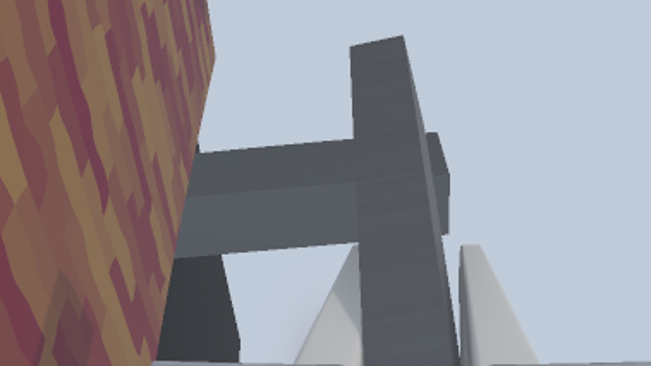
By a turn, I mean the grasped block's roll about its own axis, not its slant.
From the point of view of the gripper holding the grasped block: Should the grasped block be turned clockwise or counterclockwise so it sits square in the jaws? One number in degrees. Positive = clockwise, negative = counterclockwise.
10.1

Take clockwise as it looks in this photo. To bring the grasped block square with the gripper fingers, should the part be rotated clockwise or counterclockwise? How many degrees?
10.1 deg clockwise
